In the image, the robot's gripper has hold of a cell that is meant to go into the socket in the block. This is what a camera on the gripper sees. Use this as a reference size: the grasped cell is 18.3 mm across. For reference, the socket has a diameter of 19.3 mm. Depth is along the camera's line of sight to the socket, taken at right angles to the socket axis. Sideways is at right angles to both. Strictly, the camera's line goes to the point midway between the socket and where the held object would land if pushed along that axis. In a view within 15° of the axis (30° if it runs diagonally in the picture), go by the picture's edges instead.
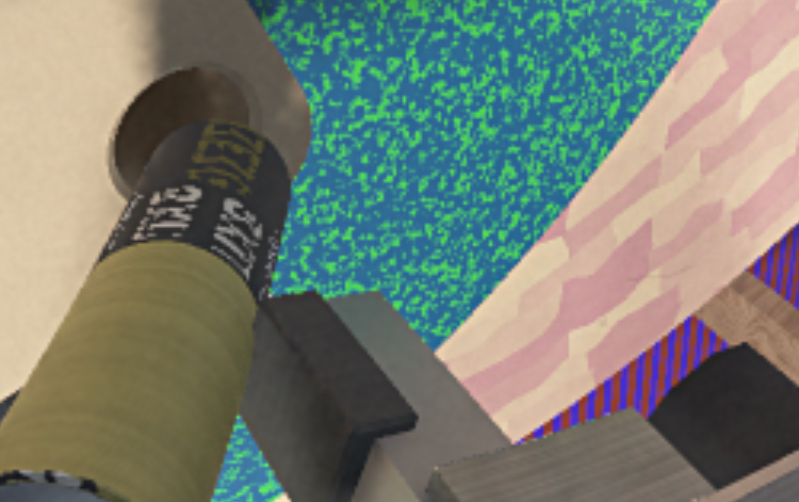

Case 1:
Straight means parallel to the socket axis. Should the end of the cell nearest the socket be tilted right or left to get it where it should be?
left
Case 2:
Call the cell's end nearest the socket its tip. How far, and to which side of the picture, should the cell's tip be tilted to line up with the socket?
22° to the left
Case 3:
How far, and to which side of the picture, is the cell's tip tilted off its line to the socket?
22° to the right
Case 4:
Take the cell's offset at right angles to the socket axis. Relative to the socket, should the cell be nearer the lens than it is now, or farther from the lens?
Nearer
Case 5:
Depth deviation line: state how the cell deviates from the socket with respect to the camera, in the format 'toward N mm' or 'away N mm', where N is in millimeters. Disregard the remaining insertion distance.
away 0.9 mm
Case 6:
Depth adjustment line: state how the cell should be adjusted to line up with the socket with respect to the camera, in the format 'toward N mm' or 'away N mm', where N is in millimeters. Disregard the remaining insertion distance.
toward 0.9 mm
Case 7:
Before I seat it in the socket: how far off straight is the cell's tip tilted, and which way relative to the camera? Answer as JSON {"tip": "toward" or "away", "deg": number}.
{"tip": "away", "deg": 24}
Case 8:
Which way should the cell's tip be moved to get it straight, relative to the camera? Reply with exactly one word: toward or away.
toward
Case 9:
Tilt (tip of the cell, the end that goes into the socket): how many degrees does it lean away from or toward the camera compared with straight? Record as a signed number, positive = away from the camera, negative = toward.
24°
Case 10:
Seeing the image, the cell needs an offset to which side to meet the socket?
The right
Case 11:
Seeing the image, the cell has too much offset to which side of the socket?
The left
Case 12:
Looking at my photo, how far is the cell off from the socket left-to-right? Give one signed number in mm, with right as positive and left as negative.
-0.8 mm
